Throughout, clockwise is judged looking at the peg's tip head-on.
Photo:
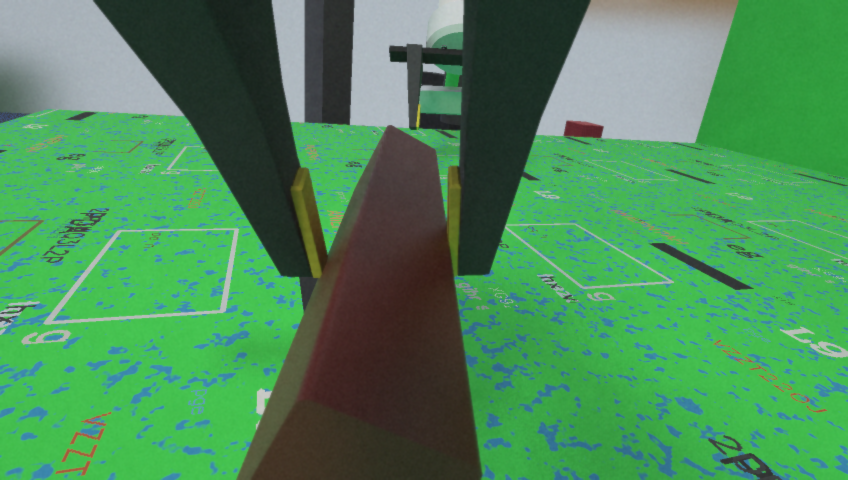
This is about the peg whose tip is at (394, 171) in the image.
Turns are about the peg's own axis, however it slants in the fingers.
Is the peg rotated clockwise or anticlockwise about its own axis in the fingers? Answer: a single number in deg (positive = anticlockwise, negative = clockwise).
+30.0
